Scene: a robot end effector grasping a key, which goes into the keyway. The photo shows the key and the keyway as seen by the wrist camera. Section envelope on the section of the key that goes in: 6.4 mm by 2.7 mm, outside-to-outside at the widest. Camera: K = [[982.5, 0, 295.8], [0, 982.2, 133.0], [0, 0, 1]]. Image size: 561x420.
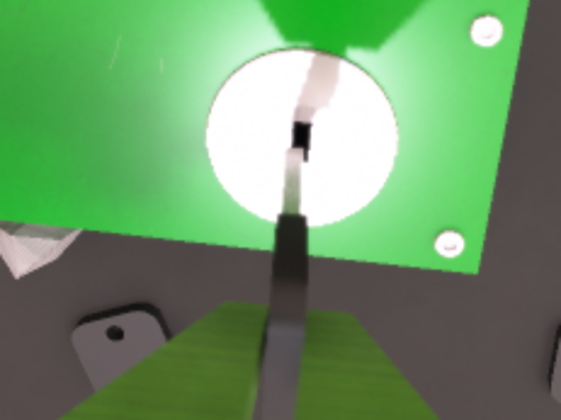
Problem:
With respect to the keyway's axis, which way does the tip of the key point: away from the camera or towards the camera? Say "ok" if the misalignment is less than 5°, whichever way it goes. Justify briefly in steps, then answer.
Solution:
If it were straight, the key would be seen about 24° from end-on
It's seen about 26° from end-on
Its rear end leans 26 - 24 = 2° away from the camera, so its tip points towards the camera
So: ok
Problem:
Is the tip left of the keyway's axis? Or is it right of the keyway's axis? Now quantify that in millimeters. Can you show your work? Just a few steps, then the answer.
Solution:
Tip at (293, 153), keyway at (300, 142)
Gap along the axis ≈ 6.5 mm
Pushed straight in, it lands at (296, 136)
Its miss has a component of 5.3 px left
Scale that way ≈ 6.41 px/mm
Offset = 5.3 / 6.41 = 0.8 mm
So: left, 0.8 mm
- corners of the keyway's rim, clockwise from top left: (292, 120), (313, 123), (308, 163), (288, 161)
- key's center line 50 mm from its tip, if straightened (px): (259, 347)
